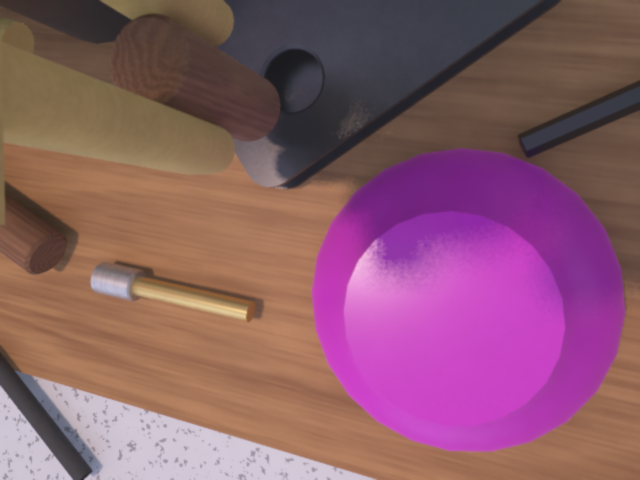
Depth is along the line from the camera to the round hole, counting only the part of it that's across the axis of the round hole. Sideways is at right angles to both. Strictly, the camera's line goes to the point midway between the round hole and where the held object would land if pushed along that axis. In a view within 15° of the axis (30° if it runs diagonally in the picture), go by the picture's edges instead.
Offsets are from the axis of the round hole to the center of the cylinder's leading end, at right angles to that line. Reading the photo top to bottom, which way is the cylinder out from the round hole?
Toward the bottom

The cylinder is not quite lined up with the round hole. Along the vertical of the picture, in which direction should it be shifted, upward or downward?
Upward
